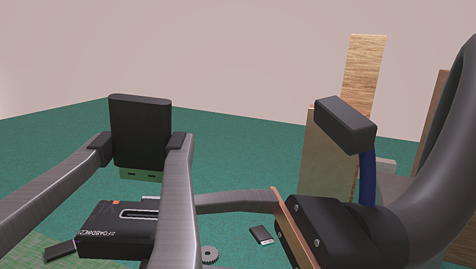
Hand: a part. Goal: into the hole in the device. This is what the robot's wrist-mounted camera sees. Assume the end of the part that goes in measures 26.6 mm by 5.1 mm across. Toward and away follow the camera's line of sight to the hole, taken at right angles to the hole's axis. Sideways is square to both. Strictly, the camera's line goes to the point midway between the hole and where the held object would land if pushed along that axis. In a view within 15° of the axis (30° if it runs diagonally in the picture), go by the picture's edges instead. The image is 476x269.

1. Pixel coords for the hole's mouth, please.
(144,214)

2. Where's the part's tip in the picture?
(143,178)

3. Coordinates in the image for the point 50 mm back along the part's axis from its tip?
(140,100)

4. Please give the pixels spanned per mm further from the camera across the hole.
1.1

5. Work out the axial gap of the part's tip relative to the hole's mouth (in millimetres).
23.4 mm

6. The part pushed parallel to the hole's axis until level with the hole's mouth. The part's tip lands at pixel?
(146,208)

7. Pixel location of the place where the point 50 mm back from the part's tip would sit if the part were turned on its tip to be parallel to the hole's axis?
(133,100)

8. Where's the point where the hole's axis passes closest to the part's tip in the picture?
(140,183)

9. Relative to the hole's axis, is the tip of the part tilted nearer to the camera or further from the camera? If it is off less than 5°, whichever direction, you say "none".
none

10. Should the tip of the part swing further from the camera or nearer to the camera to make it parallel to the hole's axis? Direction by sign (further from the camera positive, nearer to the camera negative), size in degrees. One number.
-1

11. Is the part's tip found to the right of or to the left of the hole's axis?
Right

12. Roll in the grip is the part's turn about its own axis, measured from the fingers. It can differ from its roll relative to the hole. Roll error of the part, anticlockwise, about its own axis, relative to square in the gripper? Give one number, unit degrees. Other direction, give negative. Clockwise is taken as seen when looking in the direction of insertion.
0

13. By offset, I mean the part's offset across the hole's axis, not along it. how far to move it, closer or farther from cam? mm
closer, 4.7 mm

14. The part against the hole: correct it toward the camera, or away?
toward the camera

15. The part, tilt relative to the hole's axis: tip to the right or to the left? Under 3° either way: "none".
Left
